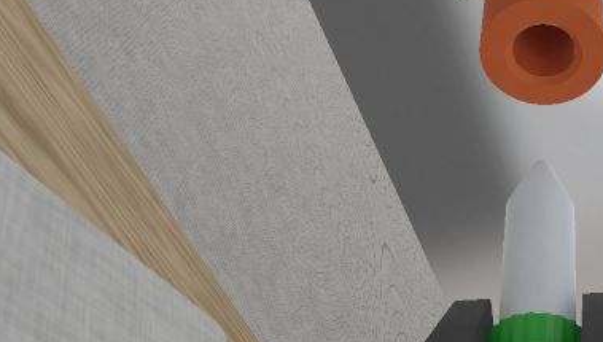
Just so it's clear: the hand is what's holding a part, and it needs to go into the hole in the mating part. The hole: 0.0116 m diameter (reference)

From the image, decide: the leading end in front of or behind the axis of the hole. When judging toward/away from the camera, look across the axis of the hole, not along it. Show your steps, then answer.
Leading end at (541, 165), hole at (543, 55)
Gap along the axis ≈ 23.2 mm
Pushed straight in, it lands at (542, 76)
Its miss has a component of 21.1 px away from the viewer
Scale that way ≈ 4.42 px/mm
Offset = 21.1 / 4.42 = 4.8 mm
So: behind
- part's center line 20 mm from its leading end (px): (539, 261)
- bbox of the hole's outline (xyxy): [511, 28, 575, 80]
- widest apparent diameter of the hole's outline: 64 px
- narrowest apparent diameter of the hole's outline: 52 px
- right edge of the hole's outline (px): (575, 56)
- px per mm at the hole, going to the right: 5.5
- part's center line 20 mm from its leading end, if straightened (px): (540, 261)
